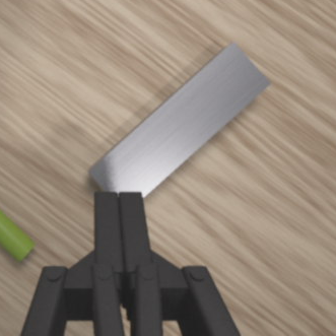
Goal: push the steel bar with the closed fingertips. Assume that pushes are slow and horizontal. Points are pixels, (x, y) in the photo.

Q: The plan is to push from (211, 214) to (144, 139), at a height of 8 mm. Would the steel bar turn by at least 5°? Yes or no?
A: Yes
